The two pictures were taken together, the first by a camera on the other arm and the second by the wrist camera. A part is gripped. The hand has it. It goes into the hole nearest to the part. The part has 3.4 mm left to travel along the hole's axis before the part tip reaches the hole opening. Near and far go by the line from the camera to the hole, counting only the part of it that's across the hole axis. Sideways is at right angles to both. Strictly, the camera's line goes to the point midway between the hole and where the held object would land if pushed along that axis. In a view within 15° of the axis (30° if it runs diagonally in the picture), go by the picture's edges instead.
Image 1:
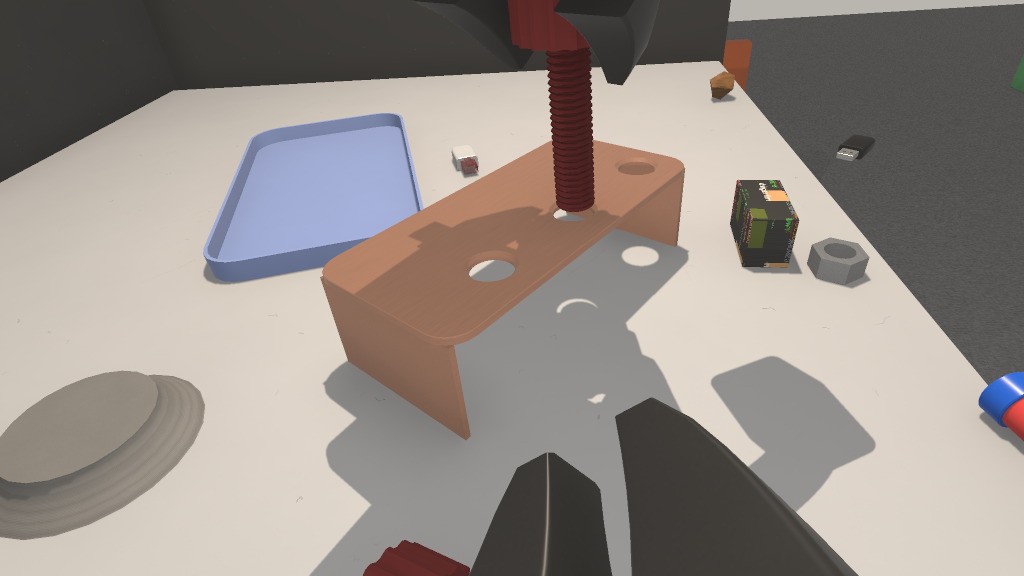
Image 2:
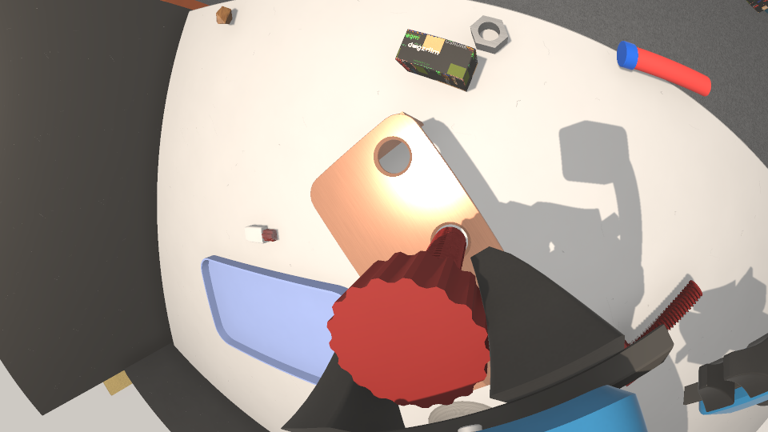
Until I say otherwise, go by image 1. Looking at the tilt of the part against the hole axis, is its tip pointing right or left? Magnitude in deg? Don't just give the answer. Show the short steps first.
Tip at (575, 203)
50 mm back along its center line: (570, 107)
If it were straight, that would be at (573, 105)
The difference has a component of 2.9 px left
At about 2.19 px/mm, that's 2.9 / 2.19 = 1.3 mm
Its tail end leans asin(1.3 / 50) = 1° that way, so its tip points right
=> 1° right
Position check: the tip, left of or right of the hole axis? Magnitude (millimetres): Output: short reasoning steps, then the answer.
Tip at (575, 203), hole at (573, 209)
Gap along the axis ≈ 3.4 mm
Pushed straight in, it lands at (575, 209)
Its miss has a component of 2.2 px right
Scale that way ≈ 1.95 px/mm
Offset = 2.2 / 1.95 = 1.1 mm
=> 1.1 mm right
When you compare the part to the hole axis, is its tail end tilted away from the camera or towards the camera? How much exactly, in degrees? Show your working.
Tip at (575, 203)
50 mm back along its center line: (570, 107)
If it were straight, that would be at (573, 105)
The difference has a component of 1.1 px towards the camera
At about 0.71 px/mm, that's 1.1 / 0.71 = 1.5 mm
Its tail end leans asin(1.5 / 50) = 2° that way, so its tip points away from the camera
=> 2° towards
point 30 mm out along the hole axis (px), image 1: (572, 154)
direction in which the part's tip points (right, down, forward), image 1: [0.10, 0.79, 0.60]
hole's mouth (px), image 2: (450, 242)
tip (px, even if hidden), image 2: (450, 242)
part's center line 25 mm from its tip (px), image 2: (444, 257)
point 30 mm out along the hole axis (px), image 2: (442, 258)
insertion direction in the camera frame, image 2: [0.36, -0.19, 0.91]
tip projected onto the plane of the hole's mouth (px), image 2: (450, 240)
